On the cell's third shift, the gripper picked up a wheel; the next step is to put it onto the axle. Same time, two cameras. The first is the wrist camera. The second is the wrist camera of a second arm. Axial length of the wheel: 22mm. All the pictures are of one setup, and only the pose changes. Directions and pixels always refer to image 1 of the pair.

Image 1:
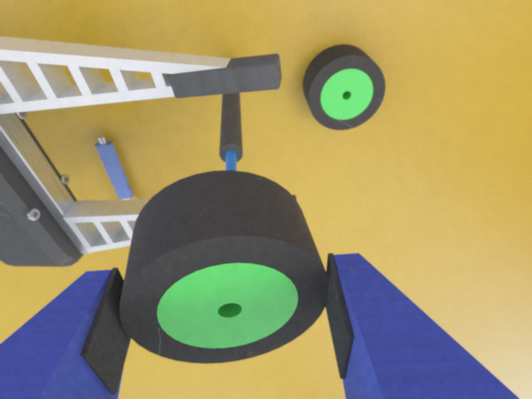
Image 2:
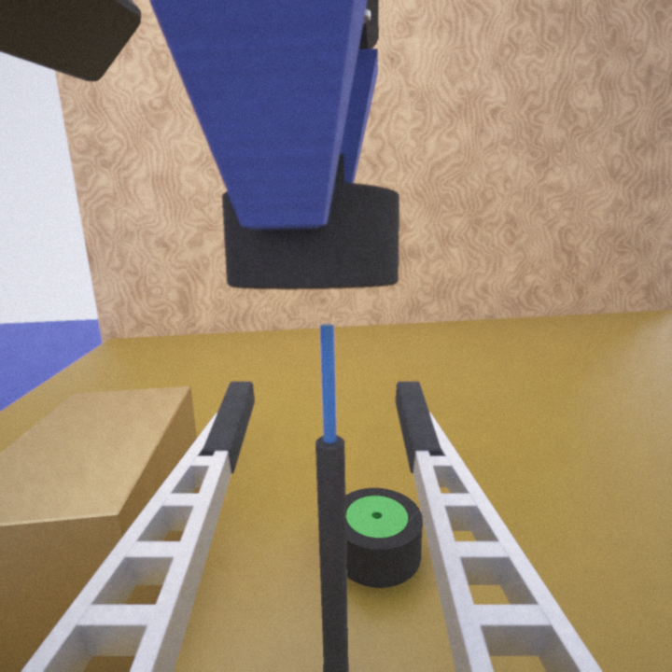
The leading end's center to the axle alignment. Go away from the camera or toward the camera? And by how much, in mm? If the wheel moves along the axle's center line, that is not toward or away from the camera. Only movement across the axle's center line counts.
Away, 2.8 mm
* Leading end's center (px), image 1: (222, 239)
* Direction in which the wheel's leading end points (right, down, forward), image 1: [-0.17, -0.62, 0.77]

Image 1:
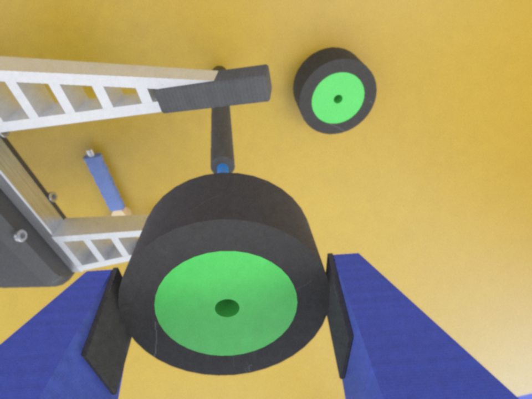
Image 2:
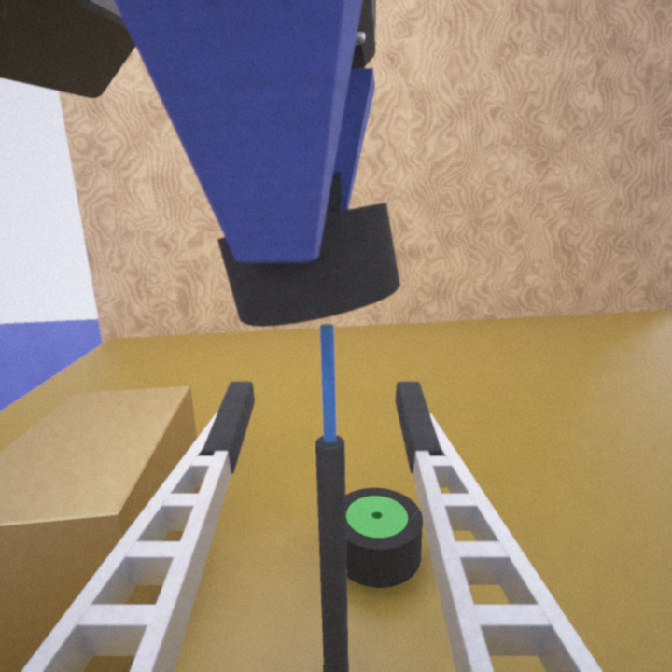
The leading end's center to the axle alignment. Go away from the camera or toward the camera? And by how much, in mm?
Away, 1.9 mm
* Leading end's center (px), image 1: (228, 247)
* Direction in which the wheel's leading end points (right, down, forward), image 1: [-0.08, -0.47, 0.88]

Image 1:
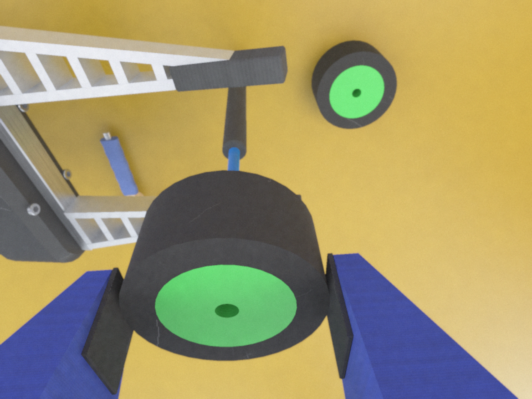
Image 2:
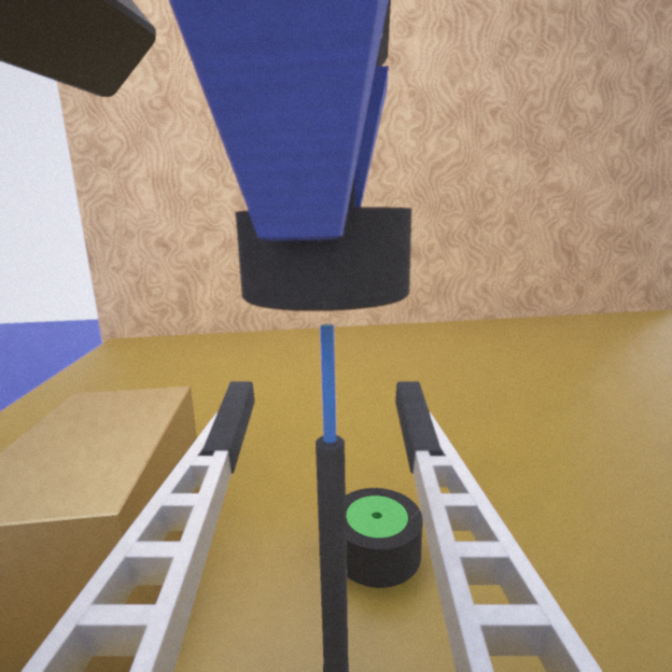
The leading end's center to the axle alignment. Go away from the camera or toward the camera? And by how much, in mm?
0.0 mm
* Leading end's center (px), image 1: (230, 238)
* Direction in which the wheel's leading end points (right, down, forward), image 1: [-0.05, -0.63, 0.77]
